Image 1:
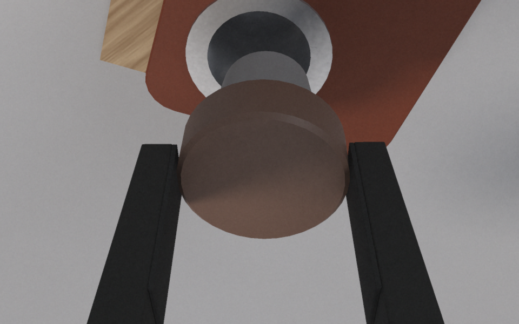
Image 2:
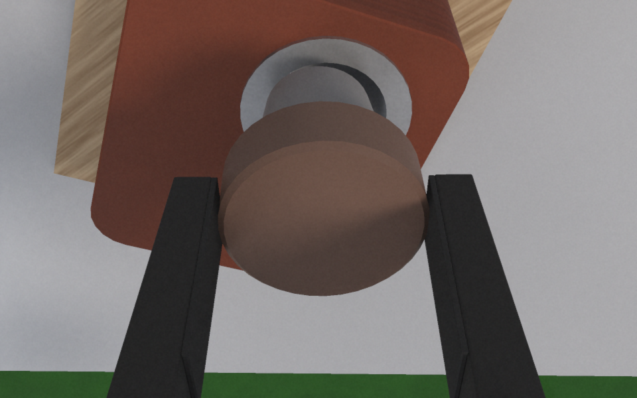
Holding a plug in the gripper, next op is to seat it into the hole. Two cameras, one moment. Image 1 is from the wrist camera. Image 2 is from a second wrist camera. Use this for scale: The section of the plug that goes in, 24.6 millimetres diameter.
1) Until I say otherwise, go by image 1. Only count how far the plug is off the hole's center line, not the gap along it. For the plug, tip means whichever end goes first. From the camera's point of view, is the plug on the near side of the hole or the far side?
The far side.
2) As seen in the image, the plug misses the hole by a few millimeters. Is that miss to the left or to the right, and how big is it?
To the right, 1.8 mm
